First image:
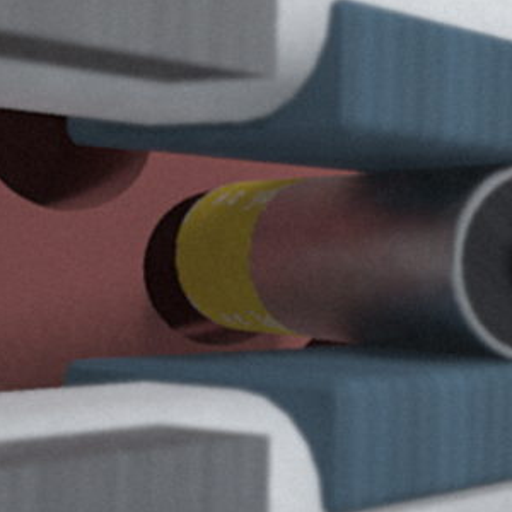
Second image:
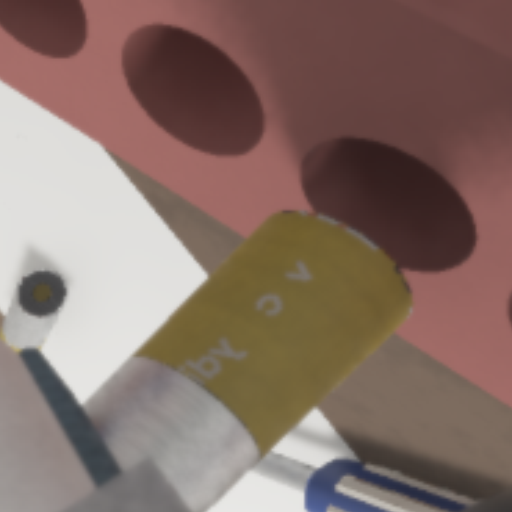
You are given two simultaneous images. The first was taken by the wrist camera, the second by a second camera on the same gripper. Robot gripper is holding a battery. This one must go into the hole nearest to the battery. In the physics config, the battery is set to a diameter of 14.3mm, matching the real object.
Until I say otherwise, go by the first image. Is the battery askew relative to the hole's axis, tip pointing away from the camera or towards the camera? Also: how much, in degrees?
Towards, 1.1°
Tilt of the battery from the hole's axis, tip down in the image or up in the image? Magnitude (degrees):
Down, 0.7°
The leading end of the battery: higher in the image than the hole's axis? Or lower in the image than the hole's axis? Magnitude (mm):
Higher, 1.4 mm
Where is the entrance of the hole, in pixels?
(222, 268)
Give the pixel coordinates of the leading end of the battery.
(247, 255)
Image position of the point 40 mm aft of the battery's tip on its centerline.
(466, 261)
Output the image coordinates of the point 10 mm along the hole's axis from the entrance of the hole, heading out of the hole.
(262, 271)
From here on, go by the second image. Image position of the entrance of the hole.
(383, 207)
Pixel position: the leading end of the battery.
(336, 266)
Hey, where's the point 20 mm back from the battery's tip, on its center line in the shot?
(164, 436)
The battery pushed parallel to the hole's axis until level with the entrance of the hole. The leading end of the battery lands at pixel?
(384, 218)
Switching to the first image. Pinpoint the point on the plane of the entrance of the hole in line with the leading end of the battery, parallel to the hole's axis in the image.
(225, 254)
